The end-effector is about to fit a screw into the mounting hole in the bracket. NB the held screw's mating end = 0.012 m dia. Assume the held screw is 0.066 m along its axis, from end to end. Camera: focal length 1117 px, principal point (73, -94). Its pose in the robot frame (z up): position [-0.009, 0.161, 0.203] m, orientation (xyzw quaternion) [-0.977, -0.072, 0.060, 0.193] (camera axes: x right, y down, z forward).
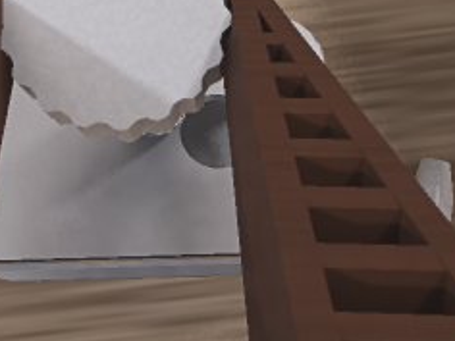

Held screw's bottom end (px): (154, 103)
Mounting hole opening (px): (217, 130)
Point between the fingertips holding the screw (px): (118, 23)
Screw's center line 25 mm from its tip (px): (141, 75)
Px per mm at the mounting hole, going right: 5.7
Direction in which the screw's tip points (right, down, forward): [0.15, 0.33, 0.93]
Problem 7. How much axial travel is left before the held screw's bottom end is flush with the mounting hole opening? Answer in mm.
Can't tell exactly when looking along the axis: about 0 to 10 mm. A side view would help.
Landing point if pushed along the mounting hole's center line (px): (154, 107)
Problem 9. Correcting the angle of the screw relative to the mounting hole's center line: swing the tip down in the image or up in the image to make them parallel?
Down
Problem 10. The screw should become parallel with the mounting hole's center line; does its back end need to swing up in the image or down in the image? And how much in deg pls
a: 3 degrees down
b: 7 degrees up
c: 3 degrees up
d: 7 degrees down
c
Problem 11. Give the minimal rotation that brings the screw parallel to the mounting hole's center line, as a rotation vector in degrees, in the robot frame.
[-3, 3, 0]
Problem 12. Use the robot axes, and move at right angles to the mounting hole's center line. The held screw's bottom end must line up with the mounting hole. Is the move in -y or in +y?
-y
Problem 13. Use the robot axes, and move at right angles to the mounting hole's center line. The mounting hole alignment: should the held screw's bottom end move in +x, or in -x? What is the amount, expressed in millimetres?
11.5 mm +x
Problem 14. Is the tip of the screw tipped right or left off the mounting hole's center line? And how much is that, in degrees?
3 degrees right
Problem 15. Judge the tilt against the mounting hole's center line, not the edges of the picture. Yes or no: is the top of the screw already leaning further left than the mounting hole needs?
yes
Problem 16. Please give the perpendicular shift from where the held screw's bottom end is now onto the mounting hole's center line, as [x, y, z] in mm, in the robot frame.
[11.5, -2.5, 0.0]
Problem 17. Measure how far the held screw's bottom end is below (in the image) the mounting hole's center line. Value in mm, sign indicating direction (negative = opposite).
-4.4
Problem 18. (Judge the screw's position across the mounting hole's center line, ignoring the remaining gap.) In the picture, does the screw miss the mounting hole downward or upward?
It misses upward in the picture.
